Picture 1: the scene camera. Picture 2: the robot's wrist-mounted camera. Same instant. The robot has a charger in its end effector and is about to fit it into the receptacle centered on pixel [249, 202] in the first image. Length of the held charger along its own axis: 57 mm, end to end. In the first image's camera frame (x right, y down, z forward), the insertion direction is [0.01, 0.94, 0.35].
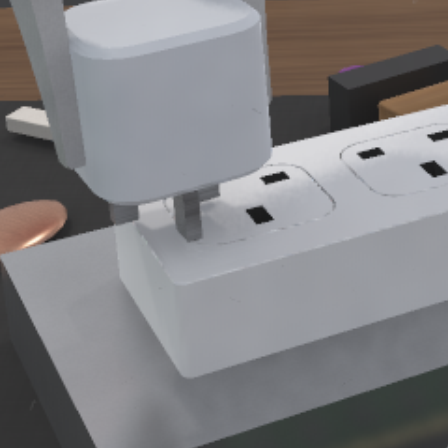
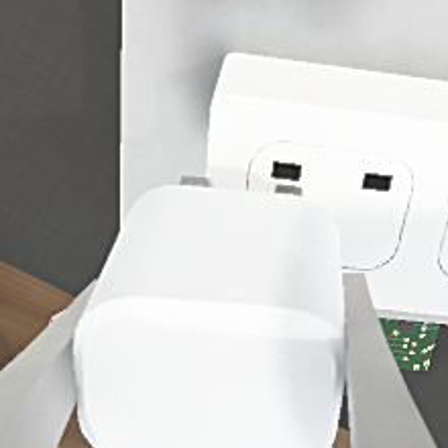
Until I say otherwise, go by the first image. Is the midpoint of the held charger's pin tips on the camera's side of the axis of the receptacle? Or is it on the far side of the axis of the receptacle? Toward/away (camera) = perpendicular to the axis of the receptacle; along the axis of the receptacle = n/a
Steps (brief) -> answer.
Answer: The first image: leading end at x=179, y=223, receptacle at x=249, y=202
The second image: leading end at x=240, y=221, receptacle at x=326, y=209
Let g be the gap along the axis, d the offset away from the first image's camera, and s the offset to the right in the first image
s ≈ -18.2 mm
In the first image it looks -3.6 mm out along the axis: 0.88 g + 0.48 d + 0.01 s = -3.6
In the second image it looks 1.9 mm out along the axis: 0.55 g - 0.74 d + 0.39 s = 1.9
Solving: g = 2.0 mm, d = -10.7 mm
=> Camera's side
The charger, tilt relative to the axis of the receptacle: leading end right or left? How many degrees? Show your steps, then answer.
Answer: Leading end at x=179, y=223
50 mm back along its center line: x=158, y=41
If it were straight, that would be at x=162, y=43
The difference has a component of 3.9 px left
At about 4.18 px/mm, that's 3.9 / 4.18 = 0.9 mm
Its tail end leans asin(0.9 / 50) = 1° that way, so its leading end points right
=> Right, 1°
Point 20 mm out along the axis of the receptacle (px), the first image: x=244, y=134
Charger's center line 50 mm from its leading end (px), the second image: x=214, y=370
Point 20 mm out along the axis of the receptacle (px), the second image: x=328, y=259
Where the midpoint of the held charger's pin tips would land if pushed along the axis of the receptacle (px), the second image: x=240, y=216
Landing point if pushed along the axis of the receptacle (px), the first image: x=179, y=230
